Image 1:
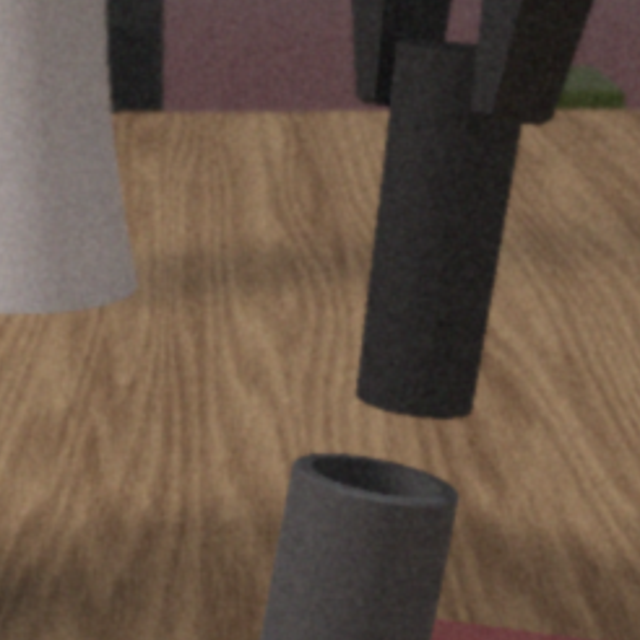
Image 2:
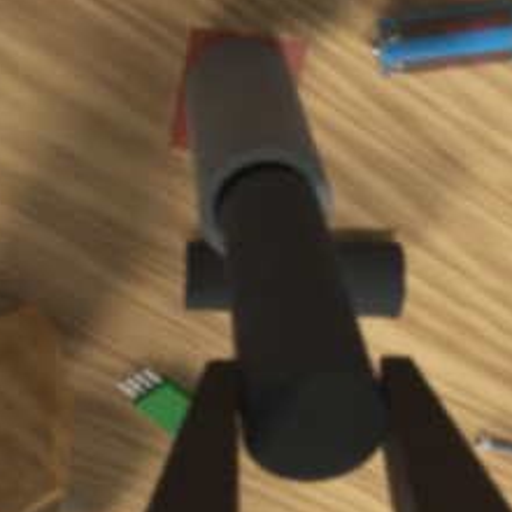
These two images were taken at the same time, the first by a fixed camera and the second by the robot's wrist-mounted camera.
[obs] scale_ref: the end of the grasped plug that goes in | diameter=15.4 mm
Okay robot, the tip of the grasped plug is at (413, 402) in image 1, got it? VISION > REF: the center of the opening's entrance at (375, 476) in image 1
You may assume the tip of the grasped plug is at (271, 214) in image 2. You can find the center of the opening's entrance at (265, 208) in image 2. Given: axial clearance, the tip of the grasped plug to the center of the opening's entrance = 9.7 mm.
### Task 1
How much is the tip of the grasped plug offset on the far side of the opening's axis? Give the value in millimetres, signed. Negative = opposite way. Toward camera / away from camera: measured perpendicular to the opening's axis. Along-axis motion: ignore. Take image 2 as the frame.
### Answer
-4

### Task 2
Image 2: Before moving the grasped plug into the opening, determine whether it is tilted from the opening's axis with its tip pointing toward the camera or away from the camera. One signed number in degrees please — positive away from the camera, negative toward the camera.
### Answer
-3.4

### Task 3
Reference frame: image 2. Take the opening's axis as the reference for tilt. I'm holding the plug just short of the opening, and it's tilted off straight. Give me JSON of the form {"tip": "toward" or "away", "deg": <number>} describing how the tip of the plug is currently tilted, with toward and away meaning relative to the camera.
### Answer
{"tip": "toward", "deg": 3.4}

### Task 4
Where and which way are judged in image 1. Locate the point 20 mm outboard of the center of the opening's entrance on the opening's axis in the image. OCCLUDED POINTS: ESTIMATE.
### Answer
(405, 323)

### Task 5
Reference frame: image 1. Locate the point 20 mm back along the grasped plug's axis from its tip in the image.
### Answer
(436, 248)

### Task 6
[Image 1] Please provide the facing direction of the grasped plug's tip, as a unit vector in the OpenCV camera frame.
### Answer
[-0.09, 0.97, 0.21]

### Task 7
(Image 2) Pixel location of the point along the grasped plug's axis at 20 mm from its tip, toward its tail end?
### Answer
(287, 295)

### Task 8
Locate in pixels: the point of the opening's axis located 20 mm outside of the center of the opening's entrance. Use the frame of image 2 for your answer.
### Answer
(280, 275)

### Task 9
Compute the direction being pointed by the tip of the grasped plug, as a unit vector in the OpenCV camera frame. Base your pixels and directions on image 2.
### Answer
[-0.04, -0.54, 0.84]

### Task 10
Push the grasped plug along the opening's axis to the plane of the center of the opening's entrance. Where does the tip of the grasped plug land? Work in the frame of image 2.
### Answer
(264, 184)

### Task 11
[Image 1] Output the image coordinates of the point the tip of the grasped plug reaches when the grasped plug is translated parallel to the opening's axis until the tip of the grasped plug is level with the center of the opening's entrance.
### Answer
(399, 475)

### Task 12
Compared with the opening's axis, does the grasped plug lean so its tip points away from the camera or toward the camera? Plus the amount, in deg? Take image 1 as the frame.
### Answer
2.4° away

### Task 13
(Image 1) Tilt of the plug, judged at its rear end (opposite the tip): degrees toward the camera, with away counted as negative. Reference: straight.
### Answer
2.4°
